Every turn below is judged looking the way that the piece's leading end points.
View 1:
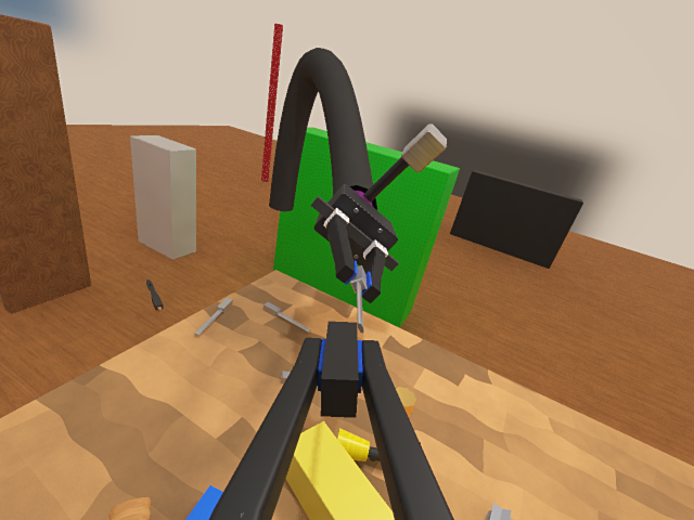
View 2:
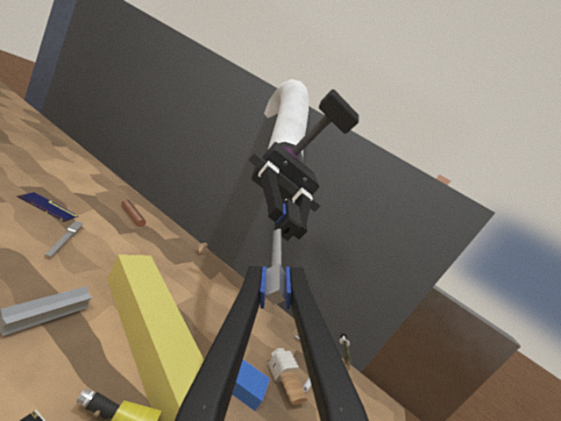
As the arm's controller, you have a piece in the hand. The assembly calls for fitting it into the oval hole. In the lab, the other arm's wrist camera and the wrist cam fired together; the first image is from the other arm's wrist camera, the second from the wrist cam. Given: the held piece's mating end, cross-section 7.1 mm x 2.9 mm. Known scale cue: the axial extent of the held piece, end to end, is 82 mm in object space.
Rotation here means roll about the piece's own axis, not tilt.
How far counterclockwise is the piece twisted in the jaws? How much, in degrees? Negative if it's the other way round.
29
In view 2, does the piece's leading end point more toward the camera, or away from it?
away
